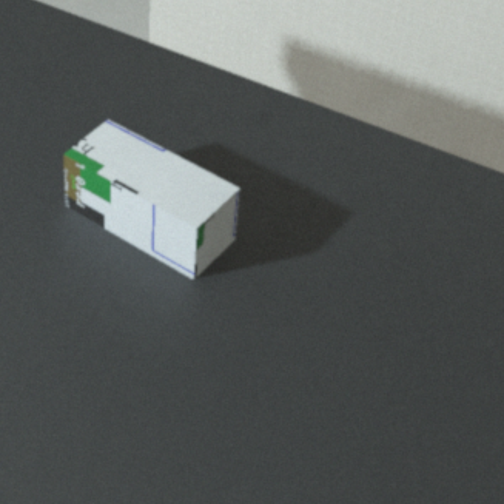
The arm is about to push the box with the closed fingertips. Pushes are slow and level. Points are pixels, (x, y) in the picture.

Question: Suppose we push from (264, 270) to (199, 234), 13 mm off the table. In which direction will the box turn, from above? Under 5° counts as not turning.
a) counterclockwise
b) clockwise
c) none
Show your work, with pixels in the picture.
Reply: In the picture, it goes mostly left.
The center of mass is at (149, 197). Projected to the push's height, it's at (149, 206).
The push's line passes through the center of mass.
Pushing left, through the center of mass, slides it with almost no turn.
Answer: c
